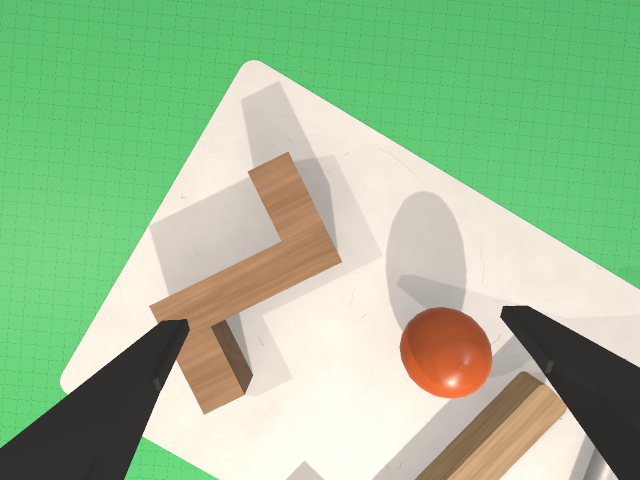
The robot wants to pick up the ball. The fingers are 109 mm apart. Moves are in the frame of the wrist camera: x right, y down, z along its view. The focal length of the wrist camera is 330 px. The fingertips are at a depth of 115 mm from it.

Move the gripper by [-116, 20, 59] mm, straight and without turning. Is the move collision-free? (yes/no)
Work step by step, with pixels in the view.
Path of the gripper's tip: [346, 317] to [117, 329]
Height above the table: 93 mm to 32 mm
Nothing is in the way.
Answer: yes

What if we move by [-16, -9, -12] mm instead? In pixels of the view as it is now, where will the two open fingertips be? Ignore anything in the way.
[121, 305] and [471, 291]

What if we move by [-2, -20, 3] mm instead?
[187, 266] and [492, 254]

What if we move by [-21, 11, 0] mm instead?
[127, 355] and [440, 341]
